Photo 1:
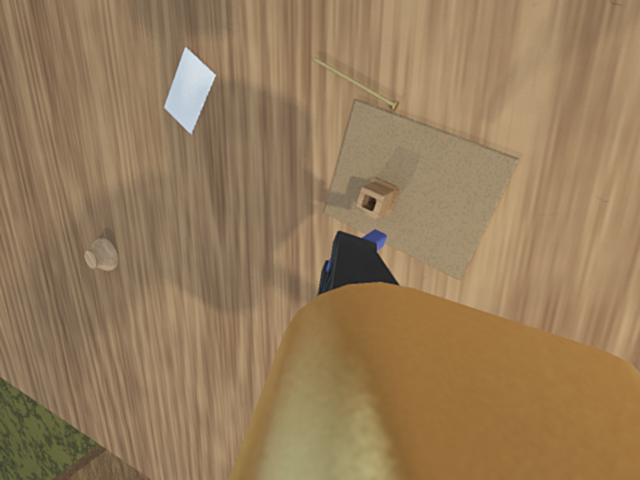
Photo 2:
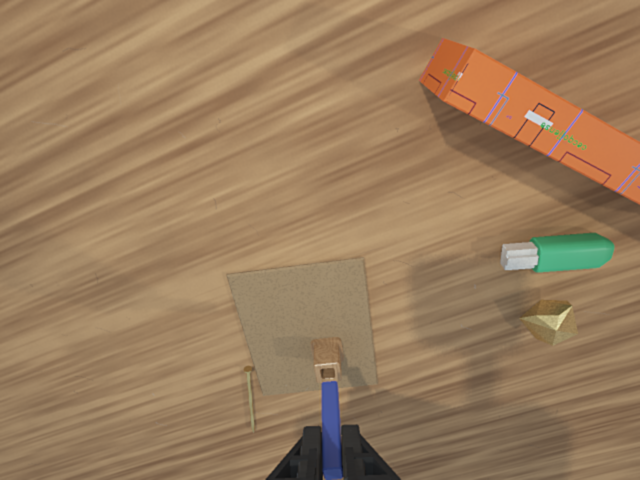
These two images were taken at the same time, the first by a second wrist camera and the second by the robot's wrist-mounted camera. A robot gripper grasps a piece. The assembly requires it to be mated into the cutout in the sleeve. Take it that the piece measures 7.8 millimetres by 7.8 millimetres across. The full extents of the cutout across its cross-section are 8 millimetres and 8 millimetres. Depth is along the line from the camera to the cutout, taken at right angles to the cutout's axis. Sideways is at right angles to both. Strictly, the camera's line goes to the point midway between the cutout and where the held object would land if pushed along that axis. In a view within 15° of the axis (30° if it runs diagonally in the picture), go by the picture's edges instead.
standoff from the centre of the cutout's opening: 0.0275 m
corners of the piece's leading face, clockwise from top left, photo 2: [322, 382], [336, 380], [337, 390], [323, 391]
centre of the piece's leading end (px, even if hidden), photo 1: [378, 238]
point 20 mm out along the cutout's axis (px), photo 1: [352, 211]
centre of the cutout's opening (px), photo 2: [327, 373]
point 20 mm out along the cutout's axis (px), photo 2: [328, 402]
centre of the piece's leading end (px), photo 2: [329, 386]

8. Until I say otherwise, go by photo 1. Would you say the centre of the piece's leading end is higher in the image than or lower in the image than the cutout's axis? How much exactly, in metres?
lower, 0.0184 m

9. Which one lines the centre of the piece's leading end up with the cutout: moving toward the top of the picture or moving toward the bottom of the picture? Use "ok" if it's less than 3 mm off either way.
up

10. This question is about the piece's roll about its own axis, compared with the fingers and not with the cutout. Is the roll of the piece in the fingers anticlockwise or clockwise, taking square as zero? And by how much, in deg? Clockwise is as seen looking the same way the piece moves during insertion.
anticlockwise, 4 degrees
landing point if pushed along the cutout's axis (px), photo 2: [328, 345]
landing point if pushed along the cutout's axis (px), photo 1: [399, 223]
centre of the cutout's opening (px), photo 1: [368, 203]

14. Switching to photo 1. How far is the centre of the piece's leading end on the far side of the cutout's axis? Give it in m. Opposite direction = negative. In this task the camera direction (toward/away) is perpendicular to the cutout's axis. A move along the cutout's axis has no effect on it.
-0.0093
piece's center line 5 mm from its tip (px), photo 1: [374, 241]
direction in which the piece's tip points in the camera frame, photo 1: [0.52, -0.29, 0.80]

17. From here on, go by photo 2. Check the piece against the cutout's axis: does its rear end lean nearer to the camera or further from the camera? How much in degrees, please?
0 degrees
